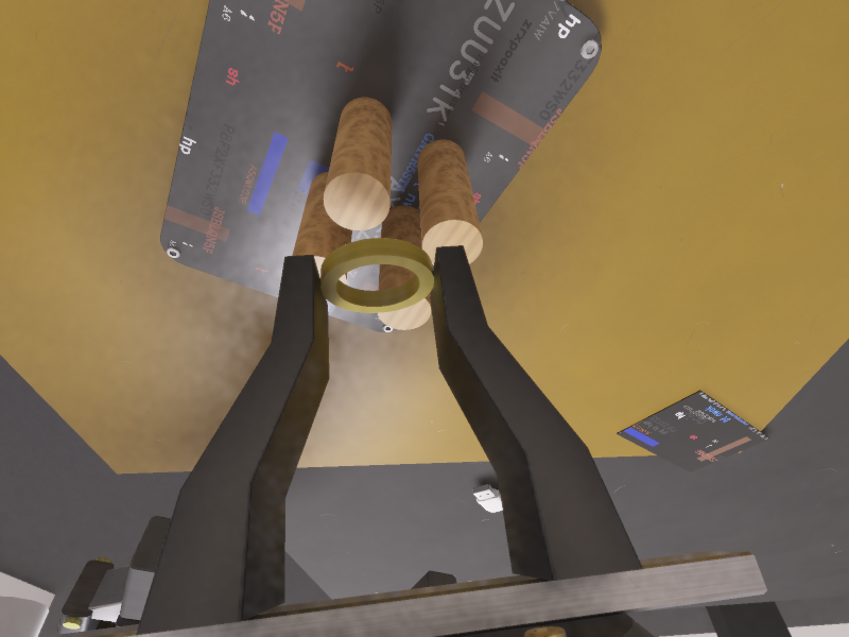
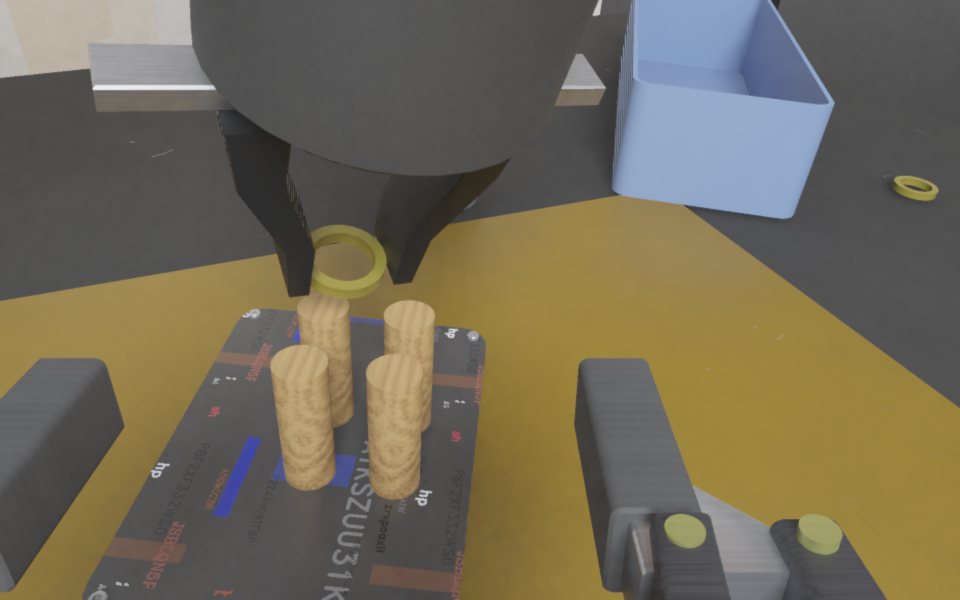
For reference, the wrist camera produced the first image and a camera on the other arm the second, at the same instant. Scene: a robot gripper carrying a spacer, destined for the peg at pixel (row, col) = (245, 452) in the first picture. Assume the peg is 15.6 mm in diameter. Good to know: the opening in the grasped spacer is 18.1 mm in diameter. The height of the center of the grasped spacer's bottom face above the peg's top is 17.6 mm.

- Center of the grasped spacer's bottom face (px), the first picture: (377, 270)
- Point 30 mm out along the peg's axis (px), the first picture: (463, 330)
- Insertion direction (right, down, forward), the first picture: [-0.04, -0.71, 0.70]
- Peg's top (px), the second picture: (409, 315)
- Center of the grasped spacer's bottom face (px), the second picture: (342, 266)
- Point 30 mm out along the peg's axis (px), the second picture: (410, 230)
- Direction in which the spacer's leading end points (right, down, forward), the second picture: [-0.27, 0.60, 0.76]
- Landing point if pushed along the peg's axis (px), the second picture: (344, 314)
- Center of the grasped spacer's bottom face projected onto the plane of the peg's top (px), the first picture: (379, 224)

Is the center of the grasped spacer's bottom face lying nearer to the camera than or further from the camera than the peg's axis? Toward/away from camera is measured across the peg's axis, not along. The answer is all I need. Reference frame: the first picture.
Nearer

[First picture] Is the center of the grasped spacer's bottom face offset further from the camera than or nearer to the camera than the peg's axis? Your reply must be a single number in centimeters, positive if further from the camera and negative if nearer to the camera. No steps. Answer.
-0.74

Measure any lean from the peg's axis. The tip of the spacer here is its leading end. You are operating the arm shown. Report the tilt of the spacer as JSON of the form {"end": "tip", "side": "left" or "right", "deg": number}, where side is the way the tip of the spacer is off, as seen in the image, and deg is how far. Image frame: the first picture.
{"end": "tip", "side": "left", "deg": 4}

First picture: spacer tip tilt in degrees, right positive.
-4

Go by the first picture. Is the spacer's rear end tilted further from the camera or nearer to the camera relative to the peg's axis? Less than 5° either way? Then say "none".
Further

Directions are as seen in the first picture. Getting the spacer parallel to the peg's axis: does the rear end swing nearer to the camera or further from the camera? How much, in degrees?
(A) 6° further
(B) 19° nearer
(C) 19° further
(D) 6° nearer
B
